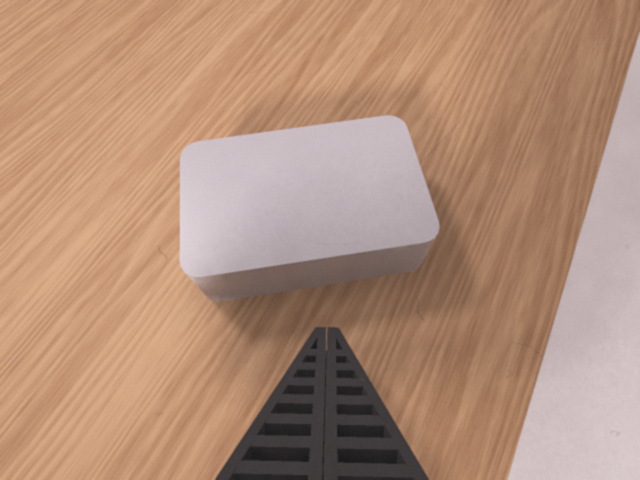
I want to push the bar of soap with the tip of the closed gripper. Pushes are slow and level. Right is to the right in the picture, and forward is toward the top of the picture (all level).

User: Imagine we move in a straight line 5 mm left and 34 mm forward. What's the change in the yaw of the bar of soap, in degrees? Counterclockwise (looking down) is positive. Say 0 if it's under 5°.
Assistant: 0

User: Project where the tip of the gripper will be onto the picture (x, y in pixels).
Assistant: [310, 246]

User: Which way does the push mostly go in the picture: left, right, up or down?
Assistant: up

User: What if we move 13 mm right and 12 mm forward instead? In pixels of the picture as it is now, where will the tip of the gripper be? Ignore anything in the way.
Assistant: [369, 310]

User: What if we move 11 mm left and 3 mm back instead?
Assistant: [289, 364]
